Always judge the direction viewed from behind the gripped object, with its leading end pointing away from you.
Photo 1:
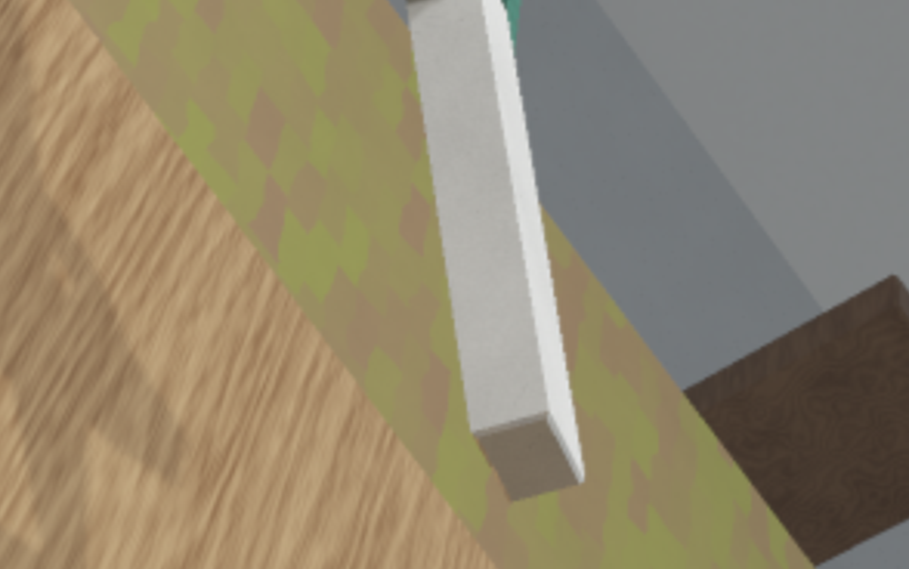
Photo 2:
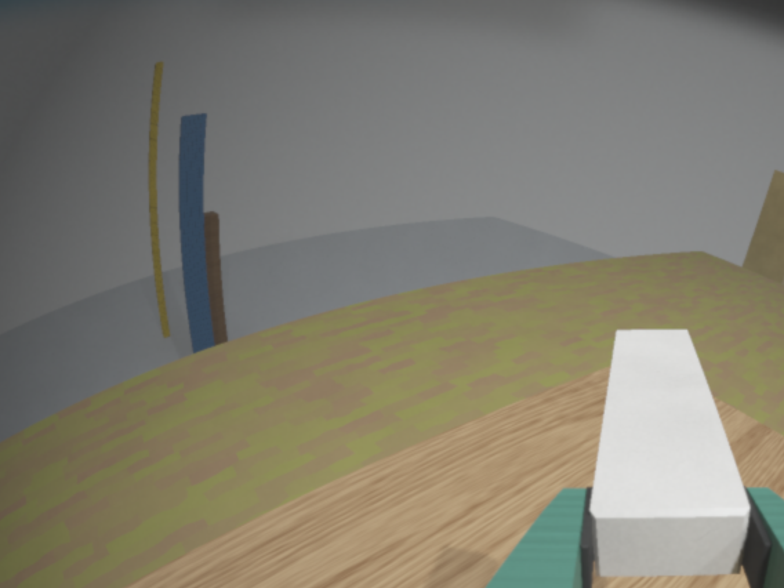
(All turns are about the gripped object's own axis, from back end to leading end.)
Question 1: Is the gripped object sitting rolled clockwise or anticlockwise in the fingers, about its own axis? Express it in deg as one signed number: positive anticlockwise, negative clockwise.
+2
